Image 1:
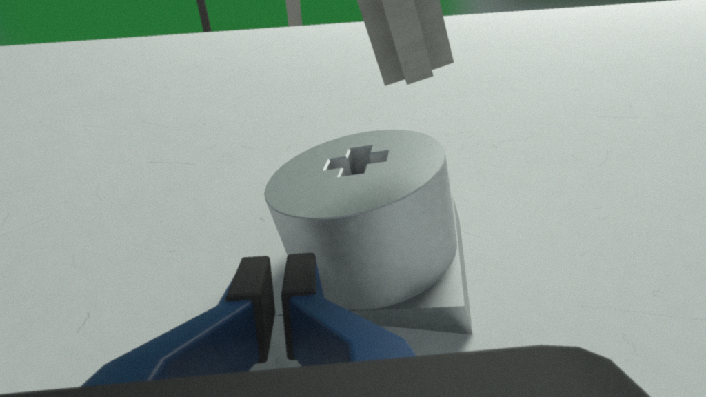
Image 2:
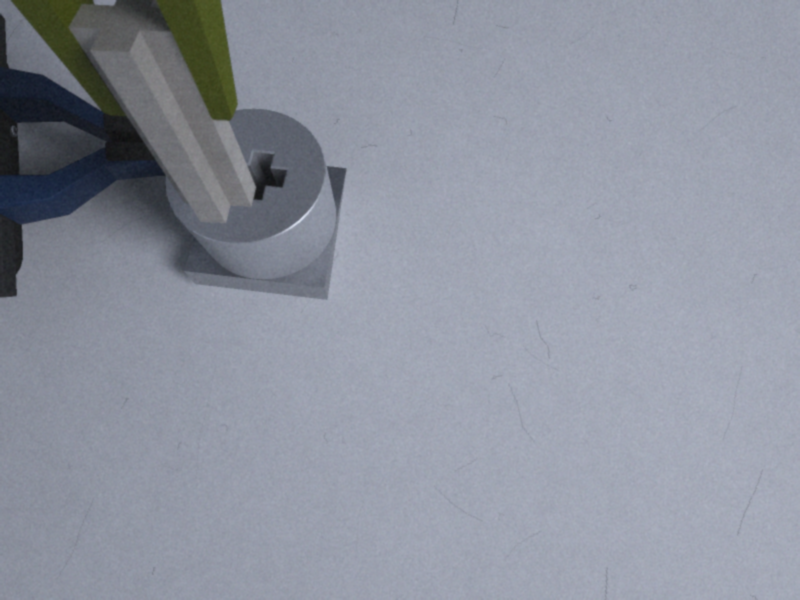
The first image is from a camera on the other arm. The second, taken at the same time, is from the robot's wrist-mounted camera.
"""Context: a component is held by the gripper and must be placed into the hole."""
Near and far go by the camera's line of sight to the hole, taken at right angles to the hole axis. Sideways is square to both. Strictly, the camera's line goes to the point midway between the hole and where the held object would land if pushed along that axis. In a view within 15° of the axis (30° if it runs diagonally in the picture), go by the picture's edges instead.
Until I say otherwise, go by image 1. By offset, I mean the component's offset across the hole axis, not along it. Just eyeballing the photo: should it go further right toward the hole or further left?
It should go further left.
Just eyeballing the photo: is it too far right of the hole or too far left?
It's too far right.
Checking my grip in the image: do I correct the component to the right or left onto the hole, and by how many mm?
Left, 26.7 mm
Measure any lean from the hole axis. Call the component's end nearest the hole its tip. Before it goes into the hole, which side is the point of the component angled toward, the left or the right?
It's angled toward the right.
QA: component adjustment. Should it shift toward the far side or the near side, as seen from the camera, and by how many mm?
Far side, 3.0 mm
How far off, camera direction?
3.0 mm too close to the camera.
